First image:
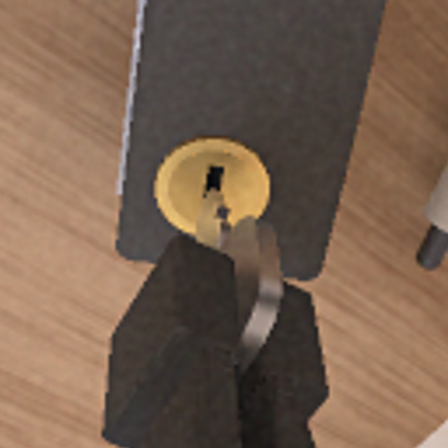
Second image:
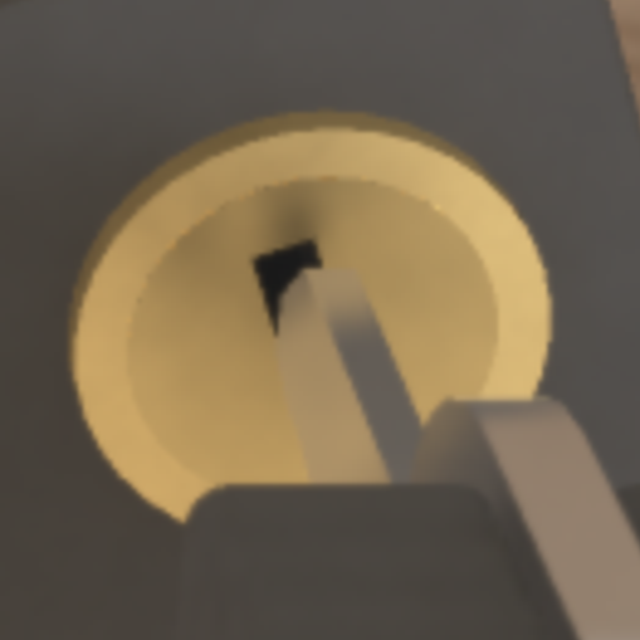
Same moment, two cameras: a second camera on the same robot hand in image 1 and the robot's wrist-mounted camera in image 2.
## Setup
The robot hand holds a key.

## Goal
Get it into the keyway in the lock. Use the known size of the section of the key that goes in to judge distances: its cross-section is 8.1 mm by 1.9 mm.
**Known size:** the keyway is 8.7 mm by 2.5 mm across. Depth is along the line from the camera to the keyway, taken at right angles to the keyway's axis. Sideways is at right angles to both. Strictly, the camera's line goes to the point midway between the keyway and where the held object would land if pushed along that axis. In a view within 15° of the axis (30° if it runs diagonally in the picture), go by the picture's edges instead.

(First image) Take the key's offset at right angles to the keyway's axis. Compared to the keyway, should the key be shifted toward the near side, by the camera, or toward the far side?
Toward the near side, 1.0 mm.

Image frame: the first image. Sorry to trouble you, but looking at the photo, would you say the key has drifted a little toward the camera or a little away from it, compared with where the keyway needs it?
away

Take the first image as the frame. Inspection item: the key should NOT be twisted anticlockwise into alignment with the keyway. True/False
False
